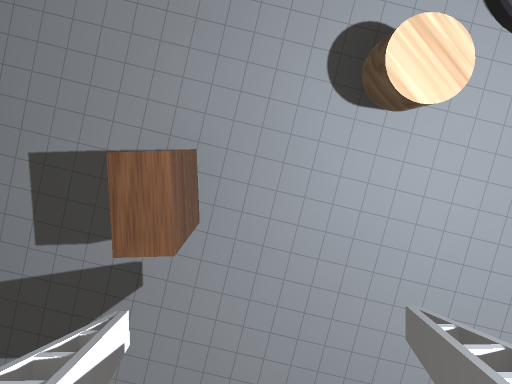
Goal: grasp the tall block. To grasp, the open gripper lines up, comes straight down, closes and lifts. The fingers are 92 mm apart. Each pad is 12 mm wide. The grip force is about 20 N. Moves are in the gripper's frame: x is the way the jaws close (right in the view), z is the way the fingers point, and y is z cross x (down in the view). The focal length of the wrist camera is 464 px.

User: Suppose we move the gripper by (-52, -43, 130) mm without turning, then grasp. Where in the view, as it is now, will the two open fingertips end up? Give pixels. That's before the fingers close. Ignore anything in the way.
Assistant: (98, 176) and (251, 173)

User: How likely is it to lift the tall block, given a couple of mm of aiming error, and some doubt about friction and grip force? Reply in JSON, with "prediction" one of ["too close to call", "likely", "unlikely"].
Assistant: {"prediction": "likely"}

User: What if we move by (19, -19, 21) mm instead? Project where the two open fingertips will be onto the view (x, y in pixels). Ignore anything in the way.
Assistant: (191, 256) and (437, 251)

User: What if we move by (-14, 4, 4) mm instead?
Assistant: (93, 334) and (361, 329)

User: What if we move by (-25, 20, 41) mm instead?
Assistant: (99, 337) and (315, 333)
